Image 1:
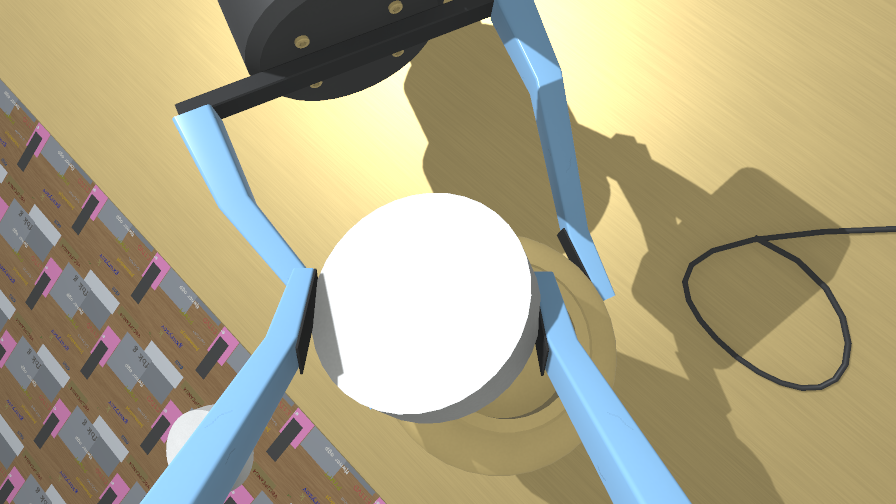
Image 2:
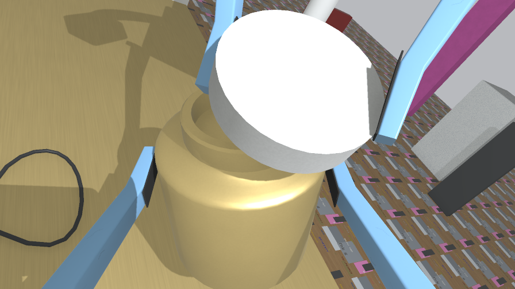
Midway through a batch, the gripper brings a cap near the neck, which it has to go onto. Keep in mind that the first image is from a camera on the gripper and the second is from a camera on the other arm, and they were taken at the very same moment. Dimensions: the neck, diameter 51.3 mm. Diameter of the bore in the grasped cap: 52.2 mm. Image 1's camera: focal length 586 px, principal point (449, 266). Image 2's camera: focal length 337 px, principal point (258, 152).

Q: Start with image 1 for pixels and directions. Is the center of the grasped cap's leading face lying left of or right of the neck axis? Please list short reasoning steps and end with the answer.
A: Leading end at (433, 313), neck at (505, 344)
Gap along the axis ≈ 15.1 mm
Pushed straight on, it lands at (432, 320)
Its miss has a component of 72.4 px left
Scale that way ≈ 3.45 px/mm
Offset = 72.4 / 3.45 = 21.0 mm
Answer: left
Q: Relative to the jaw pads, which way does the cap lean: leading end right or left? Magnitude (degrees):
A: 20° right
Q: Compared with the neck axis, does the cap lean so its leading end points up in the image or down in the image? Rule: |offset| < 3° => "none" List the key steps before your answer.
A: Leading end at (433, 313)
10 mm back along its center line: (420, 300)
If it were straight, that would be at (434, 307)
The difference has a component of 7.3 px up in the image
At about 3.98 px/mm, that's 7.3 / 3.98 = 1.8 mm
Its rear end leans asin(1.8 / 10) = 10° that way, so its leading end points down in the image
Answer: down
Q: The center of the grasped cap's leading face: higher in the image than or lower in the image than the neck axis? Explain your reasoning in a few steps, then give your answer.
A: Leading end at (433, 313), neck at (505, 344)
Gap along the axis ≈ 15.1 mm
Pushed straight on, it lands at (432, 320)
Its miss has a component of 23.0 px up in the image
Scale that way ≈ 3.46 px/mm
Offset = 23.0 / 3.46 = 6.6 mm
Answer: higher
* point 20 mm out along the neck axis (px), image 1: (516, 337)
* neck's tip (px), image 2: (242, 109)
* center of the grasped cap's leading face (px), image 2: (289, 100)
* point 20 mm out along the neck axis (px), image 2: (243, 65)
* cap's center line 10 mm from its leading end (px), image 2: (300, 82)
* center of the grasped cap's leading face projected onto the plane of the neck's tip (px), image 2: (285, 132)
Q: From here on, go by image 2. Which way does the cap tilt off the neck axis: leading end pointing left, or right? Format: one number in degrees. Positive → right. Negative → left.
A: -15
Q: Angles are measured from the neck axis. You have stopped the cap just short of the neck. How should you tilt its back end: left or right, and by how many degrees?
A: Left, 15°
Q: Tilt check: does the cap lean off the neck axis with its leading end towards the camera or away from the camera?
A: away
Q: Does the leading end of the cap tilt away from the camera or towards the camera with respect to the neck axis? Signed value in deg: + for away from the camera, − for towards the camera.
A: 18
